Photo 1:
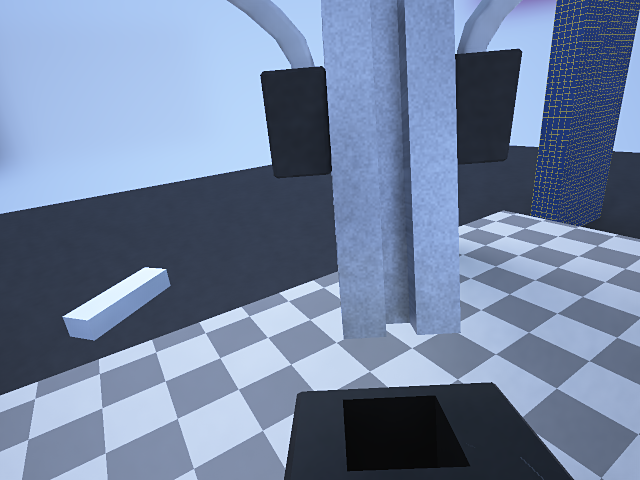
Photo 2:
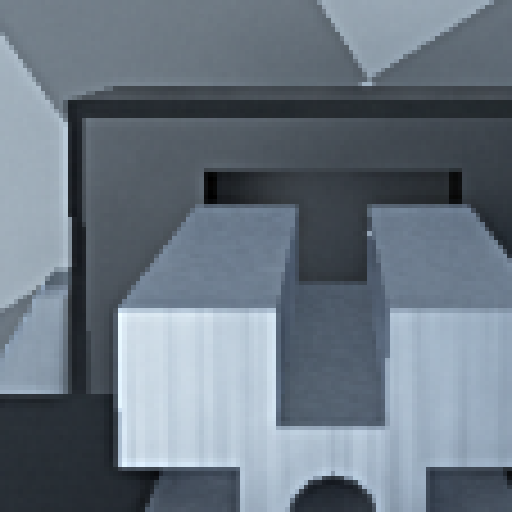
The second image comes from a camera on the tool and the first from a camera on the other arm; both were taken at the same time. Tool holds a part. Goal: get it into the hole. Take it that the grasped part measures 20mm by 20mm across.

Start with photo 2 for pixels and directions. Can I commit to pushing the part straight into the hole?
Yes. It's lined up and straight, so push it straight in.
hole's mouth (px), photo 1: [397, 428]
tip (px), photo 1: [391, 315]
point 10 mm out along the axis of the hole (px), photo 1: [395, 383]
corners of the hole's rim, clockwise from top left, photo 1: [342, 399], [435, 395], [470, 466], [347, 471]
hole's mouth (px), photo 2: [332, 298]
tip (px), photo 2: [332, 341]
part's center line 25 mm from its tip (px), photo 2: [332, 401]
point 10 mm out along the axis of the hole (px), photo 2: [332, 314]
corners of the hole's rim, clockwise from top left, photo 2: [203, 170], [462, 170], [459, 424], [206, 424]
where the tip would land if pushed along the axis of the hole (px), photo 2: [332, 298]
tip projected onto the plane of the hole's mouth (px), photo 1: [397, 428]
